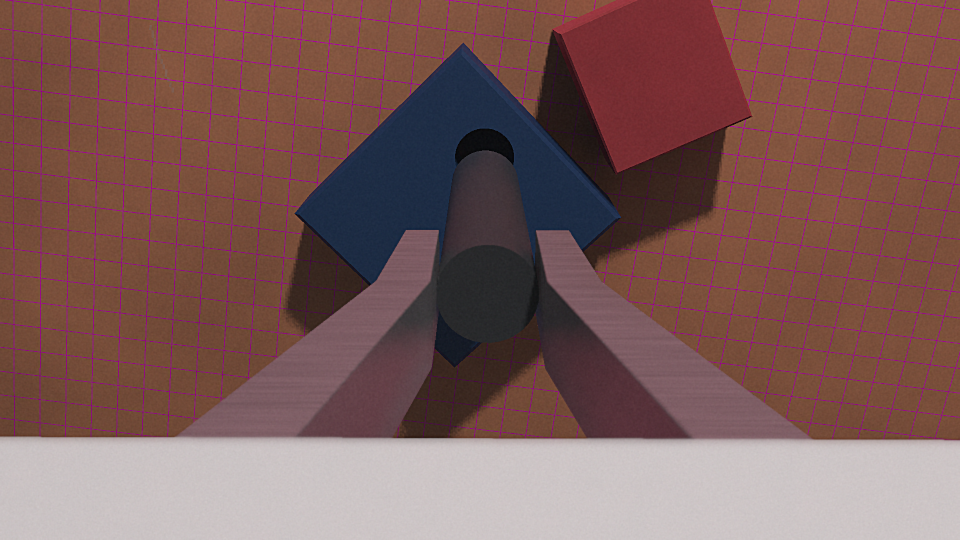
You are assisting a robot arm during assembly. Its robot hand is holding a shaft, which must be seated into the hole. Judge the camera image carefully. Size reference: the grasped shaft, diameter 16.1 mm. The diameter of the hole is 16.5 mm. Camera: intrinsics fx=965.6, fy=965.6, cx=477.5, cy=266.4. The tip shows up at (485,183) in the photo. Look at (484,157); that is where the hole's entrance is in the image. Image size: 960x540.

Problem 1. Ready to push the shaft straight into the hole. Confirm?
Yes. It's lined up and straight, so guide it straight in.
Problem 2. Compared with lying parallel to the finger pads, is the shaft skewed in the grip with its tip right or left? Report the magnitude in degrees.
0 deg
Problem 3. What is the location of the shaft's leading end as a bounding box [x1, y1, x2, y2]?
[452, 150, 518, 215]
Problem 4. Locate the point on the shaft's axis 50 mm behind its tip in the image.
(486,235)
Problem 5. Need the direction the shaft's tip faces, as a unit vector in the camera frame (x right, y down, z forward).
[0.00, -0.28, 0.96]
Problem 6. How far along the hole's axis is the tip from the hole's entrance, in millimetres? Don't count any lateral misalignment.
Unclear when looking along the axis: roughly 32 to 60 mm. A look from the side would help.
